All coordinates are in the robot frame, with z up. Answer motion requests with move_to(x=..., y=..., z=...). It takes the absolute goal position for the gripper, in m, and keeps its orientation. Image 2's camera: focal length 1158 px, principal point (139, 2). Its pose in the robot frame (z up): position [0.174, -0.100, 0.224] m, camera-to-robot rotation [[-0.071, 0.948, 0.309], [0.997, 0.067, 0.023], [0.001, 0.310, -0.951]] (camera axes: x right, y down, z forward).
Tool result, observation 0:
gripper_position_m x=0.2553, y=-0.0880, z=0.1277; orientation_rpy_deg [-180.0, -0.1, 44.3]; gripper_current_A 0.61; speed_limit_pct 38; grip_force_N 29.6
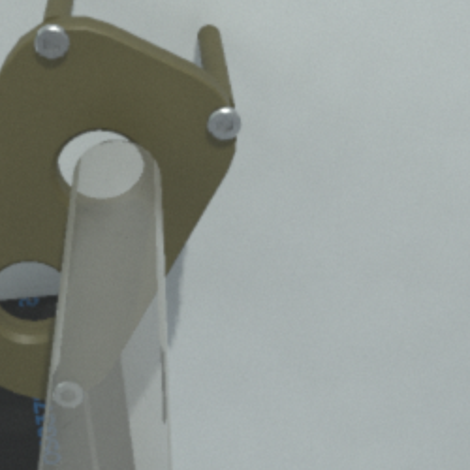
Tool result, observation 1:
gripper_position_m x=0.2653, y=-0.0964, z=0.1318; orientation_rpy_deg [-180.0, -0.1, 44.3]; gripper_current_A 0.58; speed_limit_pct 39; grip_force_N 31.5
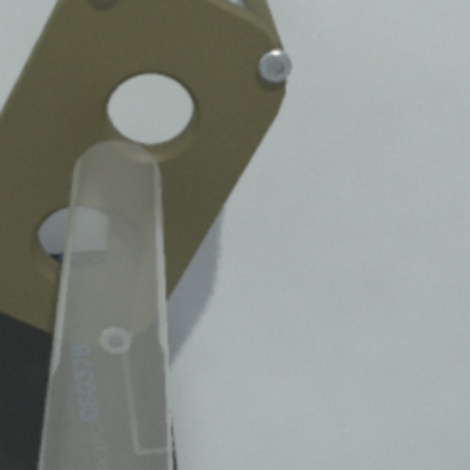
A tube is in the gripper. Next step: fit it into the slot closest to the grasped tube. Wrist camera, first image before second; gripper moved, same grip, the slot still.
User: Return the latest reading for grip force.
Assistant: 31.5 N
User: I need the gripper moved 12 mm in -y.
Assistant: move_to(x=0.2653, y=-0.1084, z=0.1318)
